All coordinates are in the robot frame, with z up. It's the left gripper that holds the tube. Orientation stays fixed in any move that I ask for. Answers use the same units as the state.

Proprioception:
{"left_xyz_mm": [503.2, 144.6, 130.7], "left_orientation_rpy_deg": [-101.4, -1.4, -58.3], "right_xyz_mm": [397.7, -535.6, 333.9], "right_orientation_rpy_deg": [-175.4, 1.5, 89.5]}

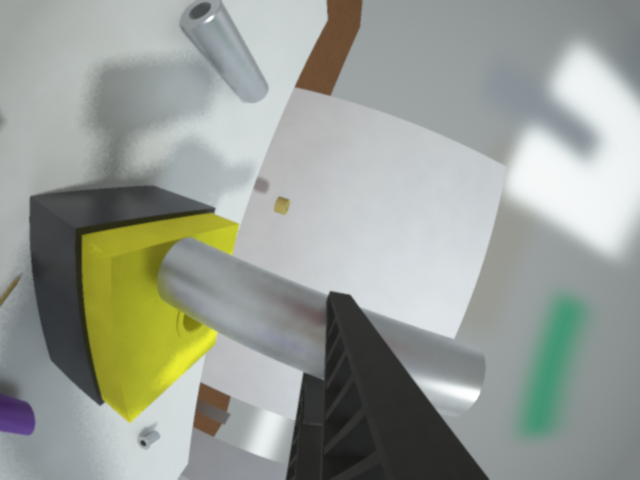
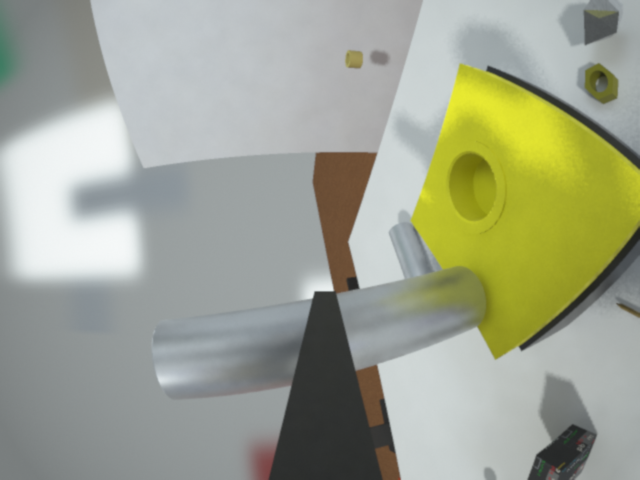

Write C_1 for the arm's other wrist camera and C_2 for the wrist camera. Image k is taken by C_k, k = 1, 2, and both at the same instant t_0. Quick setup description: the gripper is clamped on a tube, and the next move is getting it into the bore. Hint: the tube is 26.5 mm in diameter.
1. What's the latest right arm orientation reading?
[-175.4, 1.5, 89.5]
